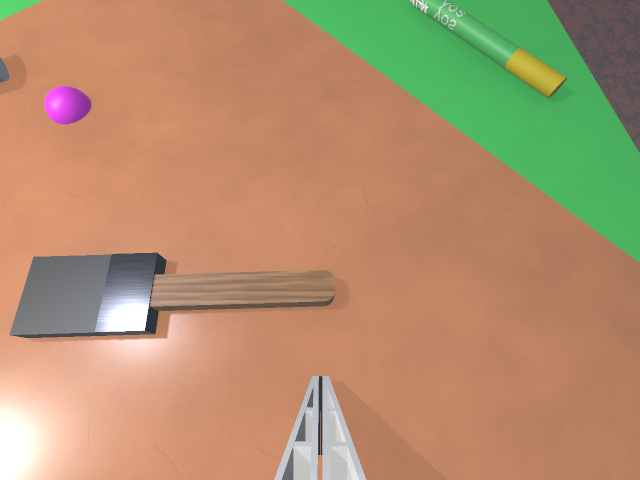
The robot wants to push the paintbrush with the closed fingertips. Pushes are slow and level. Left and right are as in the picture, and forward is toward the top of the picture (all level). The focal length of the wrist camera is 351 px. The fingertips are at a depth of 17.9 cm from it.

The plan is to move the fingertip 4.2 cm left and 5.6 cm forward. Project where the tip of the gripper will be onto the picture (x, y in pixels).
(246, 284)

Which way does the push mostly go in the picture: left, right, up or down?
up

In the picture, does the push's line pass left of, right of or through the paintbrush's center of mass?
Right of it

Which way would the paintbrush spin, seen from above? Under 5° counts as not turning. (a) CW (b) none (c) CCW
c
